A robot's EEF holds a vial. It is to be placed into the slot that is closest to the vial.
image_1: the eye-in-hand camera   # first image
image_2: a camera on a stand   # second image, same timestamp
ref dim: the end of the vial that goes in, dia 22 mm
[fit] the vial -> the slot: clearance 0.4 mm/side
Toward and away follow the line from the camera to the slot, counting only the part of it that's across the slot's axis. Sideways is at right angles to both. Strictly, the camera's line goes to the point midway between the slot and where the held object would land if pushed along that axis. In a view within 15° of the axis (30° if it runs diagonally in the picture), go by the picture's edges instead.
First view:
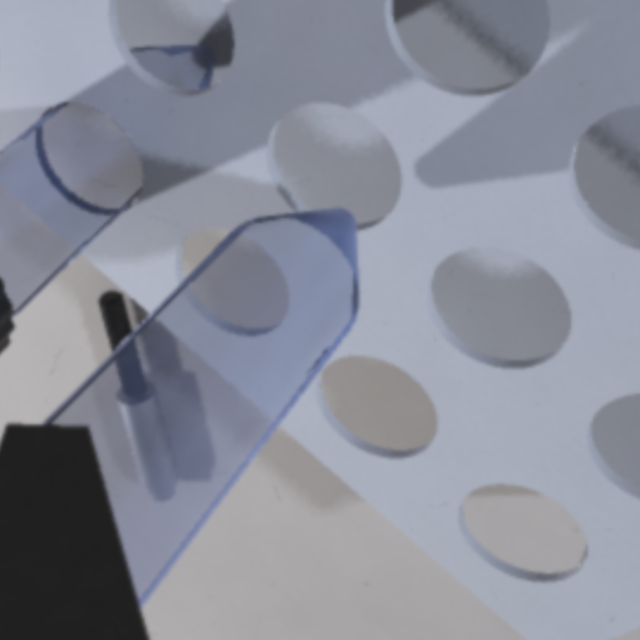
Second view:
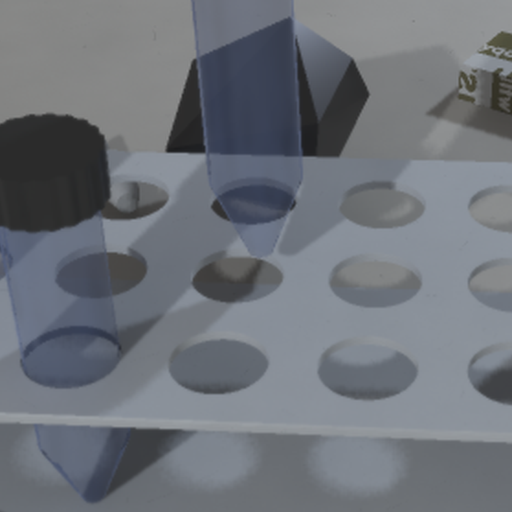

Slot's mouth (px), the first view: (332, 169)
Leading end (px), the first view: (340, 223)
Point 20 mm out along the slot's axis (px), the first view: (276, 234)
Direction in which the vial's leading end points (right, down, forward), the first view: [0.51, -0.51, 0.70]
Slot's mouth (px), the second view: (237, 275)
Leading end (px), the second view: (261, 251)
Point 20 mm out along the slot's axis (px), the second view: (232, 205)
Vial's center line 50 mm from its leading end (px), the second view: (246, 54)
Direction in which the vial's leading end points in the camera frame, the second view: [0.03, 0.82, 0.57]
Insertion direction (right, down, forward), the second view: [0.01, 0.78, 0.63]
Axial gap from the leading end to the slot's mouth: 8 mm
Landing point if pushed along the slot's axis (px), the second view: (262, 278)
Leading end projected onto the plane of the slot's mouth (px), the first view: (359, 198)
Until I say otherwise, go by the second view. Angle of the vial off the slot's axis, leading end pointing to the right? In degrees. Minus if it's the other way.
+1.0
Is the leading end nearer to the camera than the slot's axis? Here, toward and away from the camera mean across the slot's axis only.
Yes
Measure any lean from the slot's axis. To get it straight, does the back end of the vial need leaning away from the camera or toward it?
Toward the camera
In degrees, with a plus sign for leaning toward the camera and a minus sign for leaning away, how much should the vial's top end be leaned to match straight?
+4.3°
